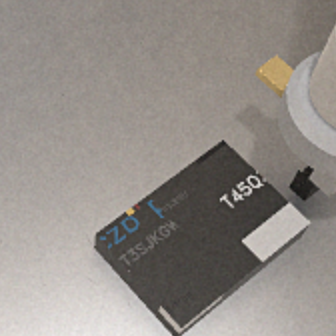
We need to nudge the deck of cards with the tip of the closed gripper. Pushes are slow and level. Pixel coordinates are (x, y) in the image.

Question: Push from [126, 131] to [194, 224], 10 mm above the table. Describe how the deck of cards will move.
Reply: It slides along with almost no turn.
